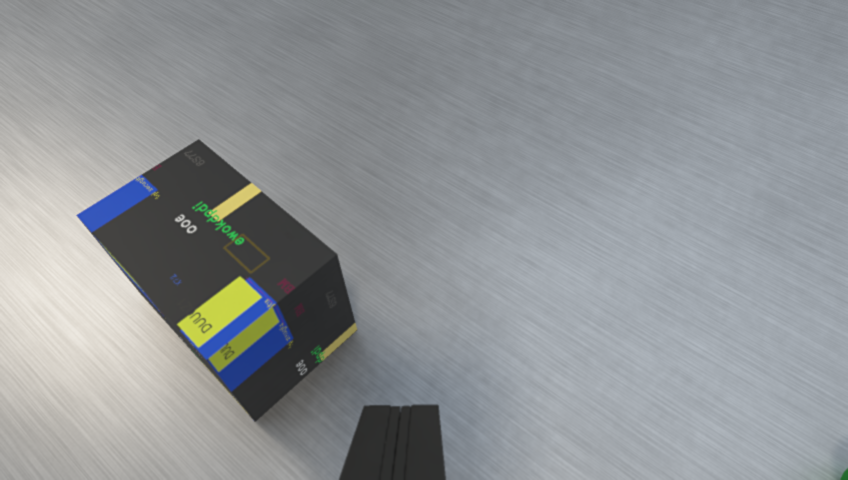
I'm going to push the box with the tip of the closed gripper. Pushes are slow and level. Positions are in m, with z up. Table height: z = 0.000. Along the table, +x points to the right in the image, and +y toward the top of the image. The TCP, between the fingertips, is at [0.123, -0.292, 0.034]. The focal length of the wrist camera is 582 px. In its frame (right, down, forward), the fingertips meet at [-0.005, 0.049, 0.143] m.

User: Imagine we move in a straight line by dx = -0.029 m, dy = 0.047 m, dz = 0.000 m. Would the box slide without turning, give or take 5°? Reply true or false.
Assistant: false
